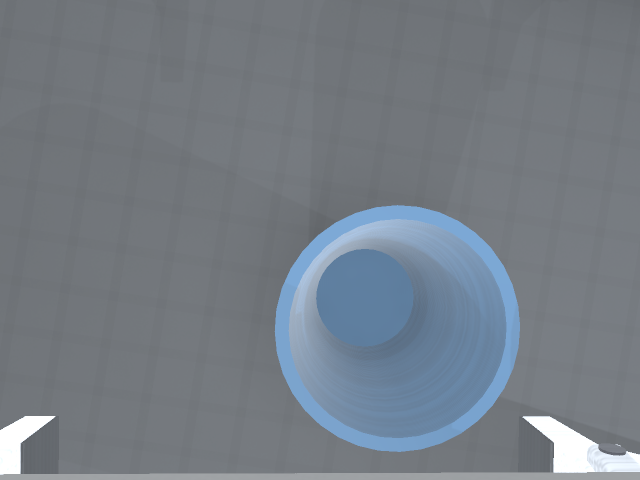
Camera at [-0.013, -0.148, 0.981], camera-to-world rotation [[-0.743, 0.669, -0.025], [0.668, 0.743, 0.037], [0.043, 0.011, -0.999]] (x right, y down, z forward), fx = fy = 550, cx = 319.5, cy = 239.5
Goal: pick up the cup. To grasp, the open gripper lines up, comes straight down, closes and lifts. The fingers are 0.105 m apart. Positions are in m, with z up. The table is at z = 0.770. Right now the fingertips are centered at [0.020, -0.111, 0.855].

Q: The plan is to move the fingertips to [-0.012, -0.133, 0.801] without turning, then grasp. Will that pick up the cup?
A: Yes

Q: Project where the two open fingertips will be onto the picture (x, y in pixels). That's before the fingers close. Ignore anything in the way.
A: [159, 268] and [480, 272]

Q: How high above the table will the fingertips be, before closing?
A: 0.031 m

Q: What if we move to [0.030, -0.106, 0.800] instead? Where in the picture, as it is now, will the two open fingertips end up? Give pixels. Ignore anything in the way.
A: [119, 417] and [440, 417]

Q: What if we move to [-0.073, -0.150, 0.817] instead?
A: [262, 89] and [610, 99]

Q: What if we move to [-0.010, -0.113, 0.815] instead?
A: [189, 326] and [535, 328]
